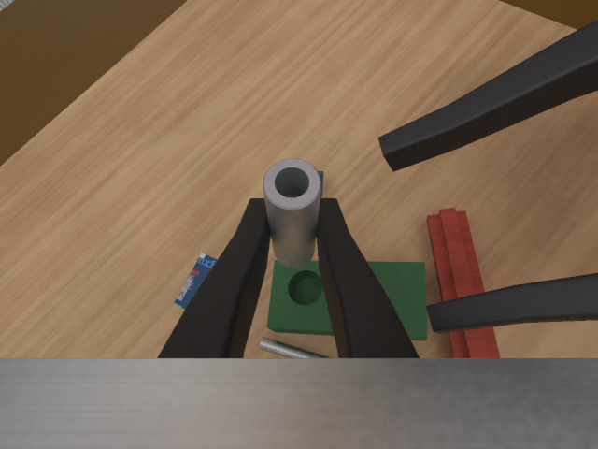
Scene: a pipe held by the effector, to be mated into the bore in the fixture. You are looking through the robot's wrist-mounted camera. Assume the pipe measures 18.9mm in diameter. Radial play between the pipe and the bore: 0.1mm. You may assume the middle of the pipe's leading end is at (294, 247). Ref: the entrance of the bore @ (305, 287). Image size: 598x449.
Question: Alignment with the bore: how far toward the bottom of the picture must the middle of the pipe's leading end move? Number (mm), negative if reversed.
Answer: 8.2
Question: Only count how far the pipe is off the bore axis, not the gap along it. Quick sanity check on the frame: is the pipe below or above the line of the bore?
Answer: Above
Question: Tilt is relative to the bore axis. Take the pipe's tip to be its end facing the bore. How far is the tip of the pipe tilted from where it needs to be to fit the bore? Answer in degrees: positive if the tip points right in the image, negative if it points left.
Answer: -13°
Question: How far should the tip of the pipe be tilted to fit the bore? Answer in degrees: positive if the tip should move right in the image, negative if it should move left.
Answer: +13°
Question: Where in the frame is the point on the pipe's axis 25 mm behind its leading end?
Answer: (293, 225)
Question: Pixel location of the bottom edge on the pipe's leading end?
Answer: (293, 267)
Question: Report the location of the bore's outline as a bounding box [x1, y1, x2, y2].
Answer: [287, 270, 322, 305]
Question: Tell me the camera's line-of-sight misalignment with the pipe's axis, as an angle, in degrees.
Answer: 20
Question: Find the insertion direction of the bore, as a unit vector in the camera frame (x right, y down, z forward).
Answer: [0.23, 0.39, 0.89]
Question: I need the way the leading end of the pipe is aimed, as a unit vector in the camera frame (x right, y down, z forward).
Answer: [0.00, 0.40, 0.92]
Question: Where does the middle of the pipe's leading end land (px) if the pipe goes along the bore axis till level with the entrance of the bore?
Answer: (311, 272)
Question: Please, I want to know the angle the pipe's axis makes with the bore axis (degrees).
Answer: 13
